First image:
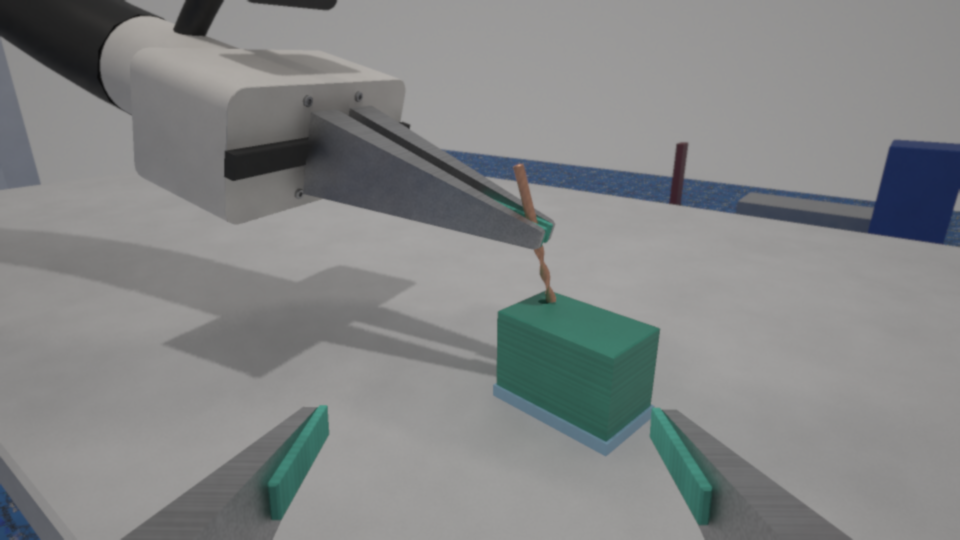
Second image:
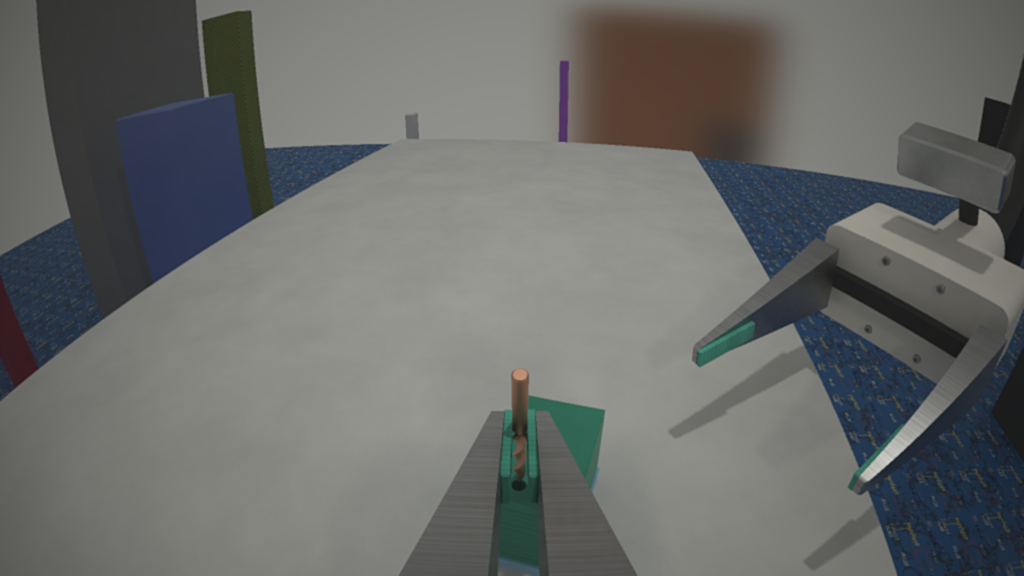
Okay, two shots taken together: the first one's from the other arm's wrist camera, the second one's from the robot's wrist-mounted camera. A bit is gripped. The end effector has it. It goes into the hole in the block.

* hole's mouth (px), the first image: x=544, y=301
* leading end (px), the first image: x=551, y=301
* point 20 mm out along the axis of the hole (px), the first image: x=546, y=257
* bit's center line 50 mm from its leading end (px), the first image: x=523, y=185
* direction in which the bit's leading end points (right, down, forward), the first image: [0.25, 0.94, 0.22]
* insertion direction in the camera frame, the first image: [0.00, 0.94, 0.35]
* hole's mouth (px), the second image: x=518, y=485
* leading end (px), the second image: x=519, y=476
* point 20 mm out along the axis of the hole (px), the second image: x=519, y=443
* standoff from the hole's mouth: 0.001 m
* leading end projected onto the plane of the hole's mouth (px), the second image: x=519, y=477
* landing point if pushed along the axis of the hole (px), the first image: x=551, y=303
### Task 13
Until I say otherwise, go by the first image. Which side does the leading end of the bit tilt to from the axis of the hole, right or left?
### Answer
right
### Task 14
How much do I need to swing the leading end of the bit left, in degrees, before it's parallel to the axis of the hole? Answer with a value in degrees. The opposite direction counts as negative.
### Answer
16
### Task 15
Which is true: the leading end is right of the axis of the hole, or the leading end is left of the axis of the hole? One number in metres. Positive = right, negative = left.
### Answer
0.003
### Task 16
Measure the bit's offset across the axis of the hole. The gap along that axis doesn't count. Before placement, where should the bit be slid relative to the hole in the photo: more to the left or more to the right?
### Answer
It should be slid more to the left.
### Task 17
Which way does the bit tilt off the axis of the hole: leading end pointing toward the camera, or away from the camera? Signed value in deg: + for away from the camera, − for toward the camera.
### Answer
-6
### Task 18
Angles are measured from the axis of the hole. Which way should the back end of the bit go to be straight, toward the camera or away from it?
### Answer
Toward the camera, by 6°.
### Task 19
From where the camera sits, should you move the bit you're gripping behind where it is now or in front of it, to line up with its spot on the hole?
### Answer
Behind
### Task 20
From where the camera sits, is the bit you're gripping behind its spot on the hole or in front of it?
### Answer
In front
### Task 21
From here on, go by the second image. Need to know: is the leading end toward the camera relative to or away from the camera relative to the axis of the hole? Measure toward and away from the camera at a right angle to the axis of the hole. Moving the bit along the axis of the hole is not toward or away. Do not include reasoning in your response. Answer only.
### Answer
away
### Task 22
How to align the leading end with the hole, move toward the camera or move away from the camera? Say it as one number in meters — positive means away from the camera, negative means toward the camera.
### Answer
-0.003
